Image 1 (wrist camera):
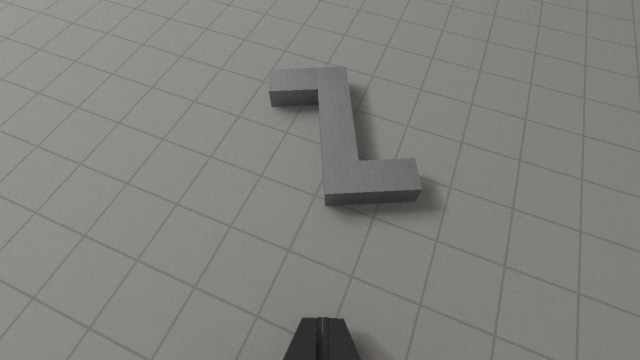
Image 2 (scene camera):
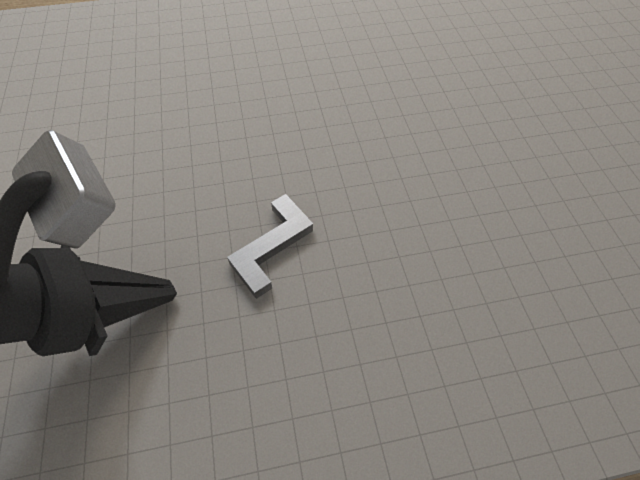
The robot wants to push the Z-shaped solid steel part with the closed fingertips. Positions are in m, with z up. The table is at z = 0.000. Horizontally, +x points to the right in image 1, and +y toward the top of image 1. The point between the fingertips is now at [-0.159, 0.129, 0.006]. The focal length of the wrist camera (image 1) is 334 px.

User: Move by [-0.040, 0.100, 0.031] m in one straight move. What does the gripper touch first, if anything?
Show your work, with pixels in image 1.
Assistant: Path of the gripper's tip: [322, 325] to [233, 80]
Height above the table: 0.006 m to 0.037 m
Nothing is in the way.
Answer: Nothing

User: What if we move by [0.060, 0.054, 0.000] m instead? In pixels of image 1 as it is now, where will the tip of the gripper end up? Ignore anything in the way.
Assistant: [450, 200]

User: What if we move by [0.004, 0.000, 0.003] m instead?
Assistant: [334, 324]

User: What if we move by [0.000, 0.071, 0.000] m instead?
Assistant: [322, 170]

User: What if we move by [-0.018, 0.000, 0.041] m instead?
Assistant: [259, 308]
